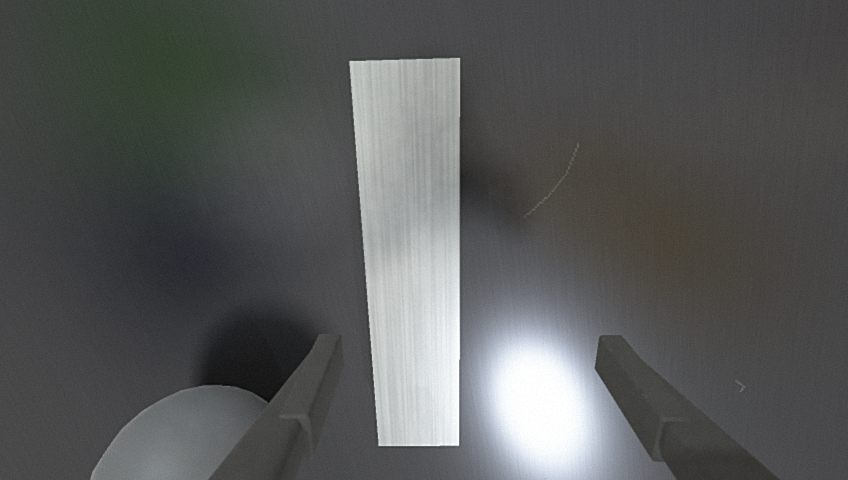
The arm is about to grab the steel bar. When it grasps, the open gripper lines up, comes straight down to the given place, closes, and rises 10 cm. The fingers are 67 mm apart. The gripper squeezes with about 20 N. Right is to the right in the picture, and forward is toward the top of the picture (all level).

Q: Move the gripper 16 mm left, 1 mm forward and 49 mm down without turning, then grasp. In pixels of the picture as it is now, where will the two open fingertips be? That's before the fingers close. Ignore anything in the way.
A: (327, 275) and (502, 275)

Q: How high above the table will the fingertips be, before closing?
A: 10 mm

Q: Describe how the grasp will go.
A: It's held firmly, and lifts cleanly.

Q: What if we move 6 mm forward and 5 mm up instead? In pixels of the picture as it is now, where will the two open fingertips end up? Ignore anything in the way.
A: (337, 341) and (606, 342)

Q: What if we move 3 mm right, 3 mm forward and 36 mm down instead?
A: (373, 284) and (566, 284)

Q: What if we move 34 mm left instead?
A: (216, 349) and (467, 350)

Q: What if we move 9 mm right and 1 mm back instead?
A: (377, 354) and (629, 356)
